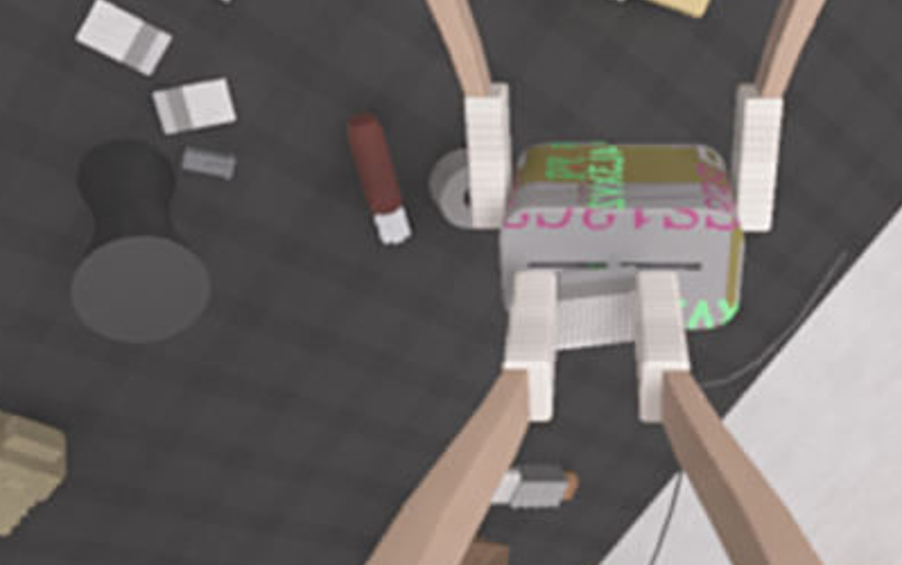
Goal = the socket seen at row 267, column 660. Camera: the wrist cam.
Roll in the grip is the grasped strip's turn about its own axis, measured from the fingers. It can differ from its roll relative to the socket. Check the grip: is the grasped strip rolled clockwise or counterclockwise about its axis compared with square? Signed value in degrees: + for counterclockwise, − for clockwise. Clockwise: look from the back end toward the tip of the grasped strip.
9
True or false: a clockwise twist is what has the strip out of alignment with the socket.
False
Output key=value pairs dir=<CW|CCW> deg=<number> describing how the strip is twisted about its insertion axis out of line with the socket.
dir=CCW deg=9
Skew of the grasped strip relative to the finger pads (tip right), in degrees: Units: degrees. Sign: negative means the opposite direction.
1
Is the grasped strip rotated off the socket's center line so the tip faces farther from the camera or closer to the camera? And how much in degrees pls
4° closer
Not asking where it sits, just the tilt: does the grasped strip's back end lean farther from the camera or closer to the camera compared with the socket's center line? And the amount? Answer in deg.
4° farther
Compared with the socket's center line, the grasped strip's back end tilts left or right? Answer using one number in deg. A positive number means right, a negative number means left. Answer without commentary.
-1
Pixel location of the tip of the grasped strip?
(598, 271)
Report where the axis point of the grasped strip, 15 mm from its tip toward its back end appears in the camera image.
(596, 312)
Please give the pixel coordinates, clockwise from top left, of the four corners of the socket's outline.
(621, 263), (700, 263), (700, 271), (620, 270)
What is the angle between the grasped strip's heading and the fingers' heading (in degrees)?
2
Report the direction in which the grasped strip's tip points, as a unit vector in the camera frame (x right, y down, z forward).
[0.04, -0.56, 0.82]
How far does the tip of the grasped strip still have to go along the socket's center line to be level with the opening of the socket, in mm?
2.3 mm
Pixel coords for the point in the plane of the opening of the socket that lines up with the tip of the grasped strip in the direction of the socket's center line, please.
(598, 266)
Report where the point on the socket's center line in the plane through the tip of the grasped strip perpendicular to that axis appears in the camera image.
(661, 272)
